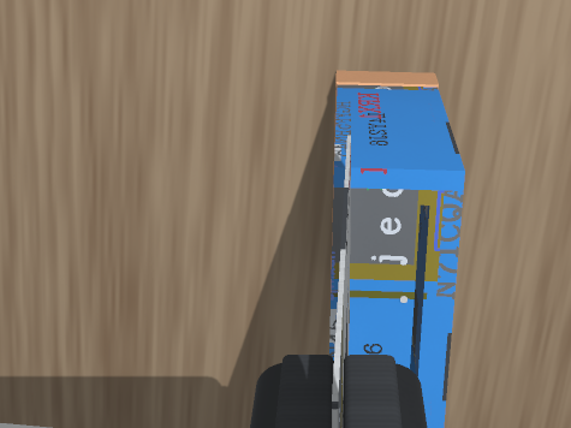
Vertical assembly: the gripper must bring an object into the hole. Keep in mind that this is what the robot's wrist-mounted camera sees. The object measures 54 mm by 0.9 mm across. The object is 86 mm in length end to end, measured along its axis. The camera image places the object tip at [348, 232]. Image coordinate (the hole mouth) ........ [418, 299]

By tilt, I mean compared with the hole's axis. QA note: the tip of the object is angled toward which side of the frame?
Right
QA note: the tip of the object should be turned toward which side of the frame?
Left
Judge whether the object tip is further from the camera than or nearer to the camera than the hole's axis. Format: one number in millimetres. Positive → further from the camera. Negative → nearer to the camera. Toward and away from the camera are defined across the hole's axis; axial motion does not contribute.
-24
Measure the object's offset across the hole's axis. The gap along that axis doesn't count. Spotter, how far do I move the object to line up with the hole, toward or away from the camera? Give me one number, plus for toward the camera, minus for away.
-24 mm
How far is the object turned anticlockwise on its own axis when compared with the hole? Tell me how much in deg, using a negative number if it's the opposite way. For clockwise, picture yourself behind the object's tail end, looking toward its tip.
1
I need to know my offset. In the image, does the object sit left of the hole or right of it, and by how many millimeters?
Left of it, 17 mm
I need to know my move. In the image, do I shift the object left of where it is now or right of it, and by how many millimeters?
Right of it, 17 mm
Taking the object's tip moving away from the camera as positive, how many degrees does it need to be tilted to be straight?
2°
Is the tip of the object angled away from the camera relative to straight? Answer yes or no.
no
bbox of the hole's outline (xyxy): [408, 205, 429, 386]
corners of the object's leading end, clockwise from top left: [347, 139], [351, 140], [349, 317], [346, 316]
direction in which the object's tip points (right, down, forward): [0.04, -0.35, 0.94]
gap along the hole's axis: 4 mm
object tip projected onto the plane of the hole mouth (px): [348, 224]
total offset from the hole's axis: 29 mm
